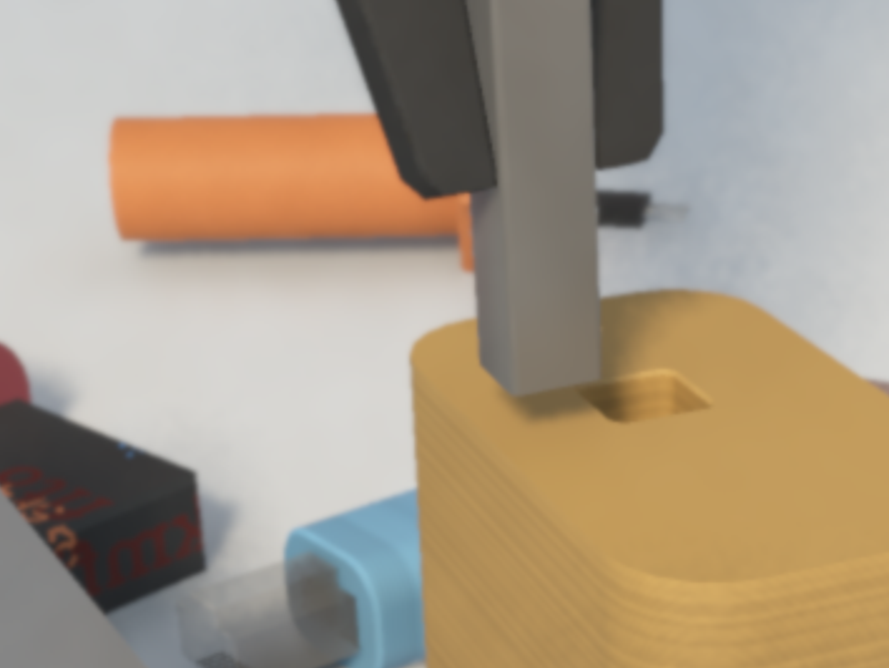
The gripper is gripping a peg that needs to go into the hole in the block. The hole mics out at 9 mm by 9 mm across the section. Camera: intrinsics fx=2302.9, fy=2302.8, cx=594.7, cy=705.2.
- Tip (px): (540, 370)
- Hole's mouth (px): (644, 395)
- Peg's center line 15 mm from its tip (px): (531, 187)
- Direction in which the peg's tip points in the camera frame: [0.03, 0.85, 0.52]
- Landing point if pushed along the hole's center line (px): (541, 432)
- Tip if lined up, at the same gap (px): (644, 334)

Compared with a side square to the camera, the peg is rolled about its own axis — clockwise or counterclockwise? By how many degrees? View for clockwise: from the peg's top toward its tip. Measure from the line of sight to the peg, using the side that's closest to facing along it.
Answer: 21 degrees counterclockwise

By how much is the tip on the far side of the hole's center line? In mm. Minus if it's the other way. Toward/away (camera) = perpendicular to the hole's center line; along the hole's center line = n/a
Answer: -7.7

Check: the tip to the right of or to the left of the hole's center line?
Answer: Left

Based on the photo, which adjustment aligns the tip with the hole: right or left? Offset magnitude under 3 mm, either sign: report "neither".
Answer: Right
